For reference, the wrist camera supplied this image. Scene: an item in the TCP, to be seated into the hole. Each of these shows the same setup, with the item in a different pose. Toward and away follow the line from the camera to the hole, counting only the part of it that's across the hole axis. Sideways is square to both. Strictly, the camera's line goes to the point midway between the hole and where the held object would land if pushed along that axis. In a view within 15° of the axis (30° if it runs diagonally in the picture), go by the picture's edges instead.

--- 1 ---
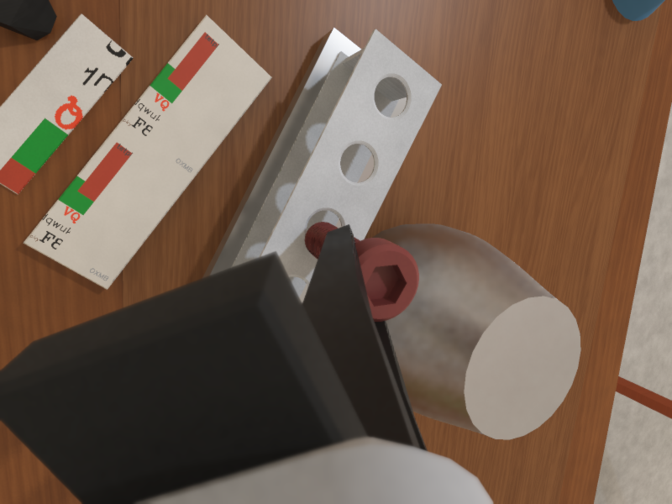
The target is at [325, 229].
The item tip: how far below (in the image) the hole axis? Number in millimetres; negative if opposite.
4.5

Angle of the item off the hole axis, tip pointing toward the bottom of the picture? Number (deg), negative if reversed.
-4

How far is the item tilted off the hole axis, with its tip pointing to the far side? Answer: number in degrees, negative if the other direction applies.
1
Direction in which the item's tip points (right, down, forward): [-0.34, -0.27, 0.90]

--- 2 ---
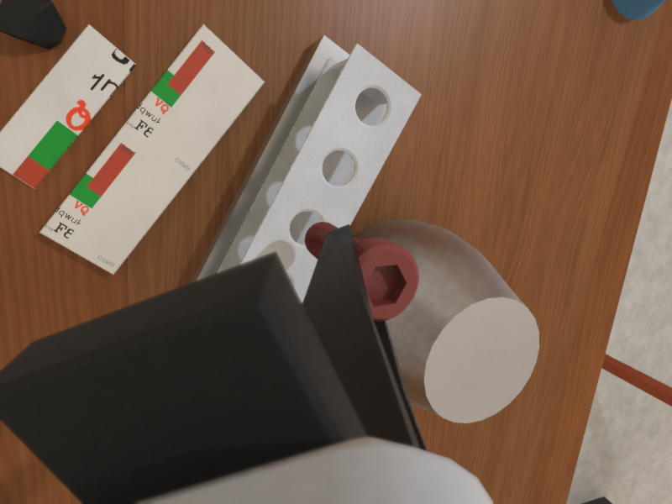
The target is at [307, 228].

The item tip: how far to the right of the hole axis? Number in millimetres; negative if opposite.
0.0

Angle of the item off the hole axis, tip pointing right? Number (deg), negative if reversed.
0

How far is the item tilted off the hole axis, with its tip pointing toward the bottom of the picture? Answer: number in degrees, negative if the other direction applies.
0
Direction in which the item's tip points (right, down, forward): [-0.34, -0.27, 0.90]

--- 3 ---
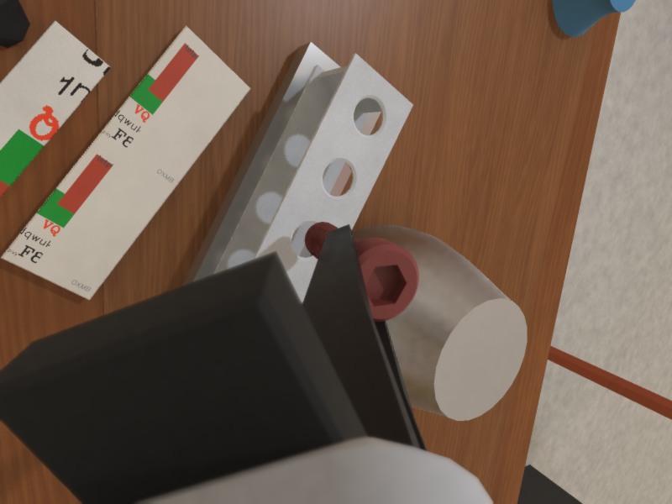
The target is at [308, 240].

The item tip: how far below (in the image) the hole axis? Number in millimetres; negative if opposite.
-3.2

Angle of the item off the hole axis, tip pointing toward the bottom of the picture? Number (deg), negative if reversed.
-5

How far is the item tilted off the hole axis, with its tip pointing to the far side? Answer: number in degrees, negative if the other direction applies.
9
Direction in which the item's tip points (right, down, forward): [-0.34, -0.27, 0.90]

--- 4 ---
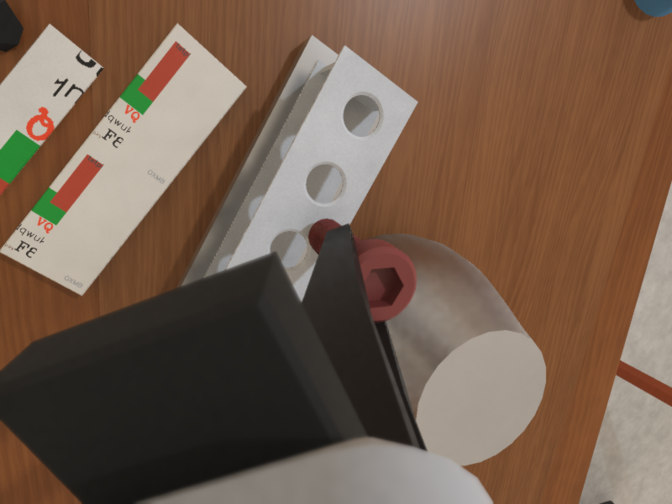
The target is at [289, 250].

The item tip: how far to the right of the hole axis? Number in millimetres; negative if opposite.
15.0

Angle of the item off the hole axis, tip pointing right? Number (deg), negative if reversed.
2

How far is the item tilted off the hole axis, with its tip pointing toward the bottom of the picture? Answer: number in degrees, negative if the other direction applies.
-1
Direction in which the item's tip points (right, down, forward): [-0.30, -0.30, 0.91]
